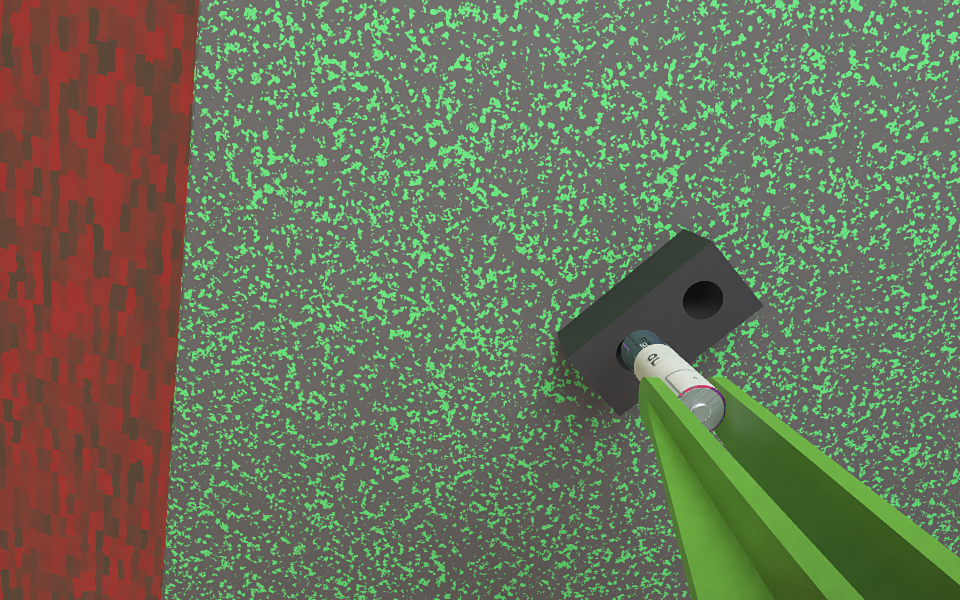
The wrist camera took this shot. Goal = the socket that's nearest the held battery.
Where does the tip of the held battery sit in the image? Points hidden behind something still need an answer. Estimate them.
[641, 349]

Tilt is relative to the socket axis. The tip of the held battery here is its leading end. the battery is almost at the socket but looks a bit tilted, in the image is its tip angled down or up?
its tip is angled down.

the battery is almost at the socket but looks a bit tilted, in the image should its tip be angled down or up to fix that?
its tip should be angled up.

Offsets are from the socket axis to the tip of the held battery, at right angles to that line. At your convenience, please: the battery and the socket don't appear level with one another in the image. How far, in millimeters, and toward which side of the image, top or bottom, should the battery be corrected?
Toward the bottom, 9.8 mm

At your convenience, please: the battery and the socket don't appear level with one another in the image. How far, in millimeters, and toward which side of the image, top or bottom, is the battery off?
Toward the top, 9.8 mm

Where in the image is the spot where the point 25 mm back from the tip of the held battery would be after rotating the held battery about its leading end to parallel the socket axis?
[662, 378]

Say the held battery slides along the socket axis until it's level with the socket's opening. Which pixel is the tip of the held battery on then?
[626, 329]

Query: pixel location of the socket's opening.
[635, 353]

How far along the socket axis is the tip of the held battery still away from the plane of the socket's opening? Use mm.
21.5 mm

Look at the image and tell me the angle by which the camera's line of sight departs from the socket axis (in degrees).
26°

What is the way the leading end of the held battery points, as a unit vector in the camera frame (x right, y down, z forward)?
[-0.03, -0.24, 0.97]

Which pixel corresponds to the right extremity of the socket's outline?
[655, 353]

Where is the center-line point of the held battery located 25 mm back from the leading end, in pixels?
[666, 375]
